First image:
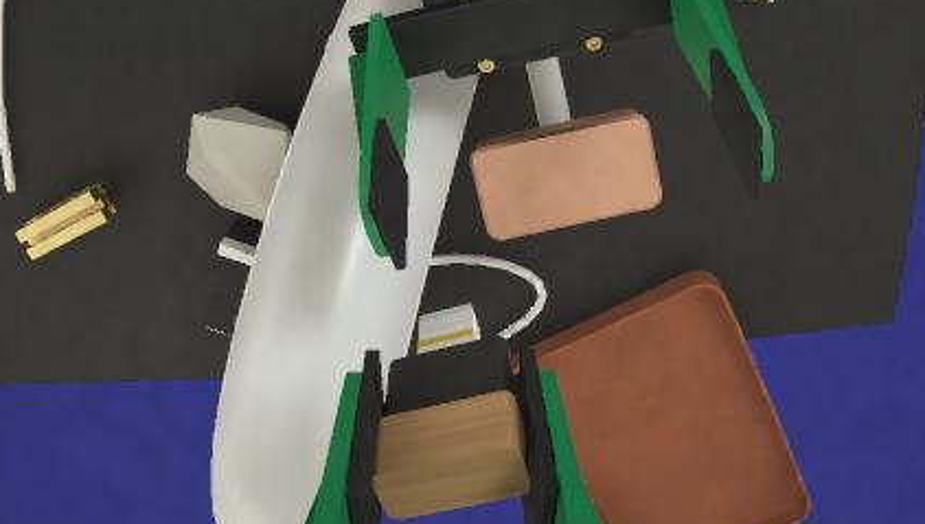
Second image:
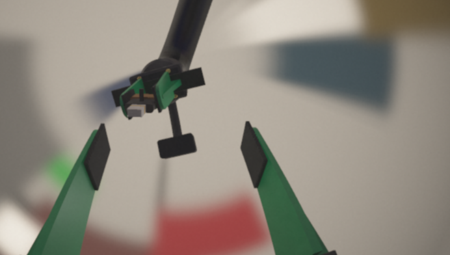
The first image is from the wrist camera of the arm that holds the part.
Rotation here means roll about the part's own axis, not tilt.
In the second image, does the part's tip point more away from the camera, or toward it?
Toward
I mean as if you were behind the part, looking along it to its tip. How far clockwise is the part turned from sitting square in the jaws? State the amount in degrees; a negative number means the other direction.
-15
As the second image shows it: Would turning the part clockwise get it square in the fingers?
No
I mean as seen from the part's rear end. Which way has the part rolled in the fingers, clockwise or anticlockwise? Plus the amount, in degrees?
Anticlockwise, 15°
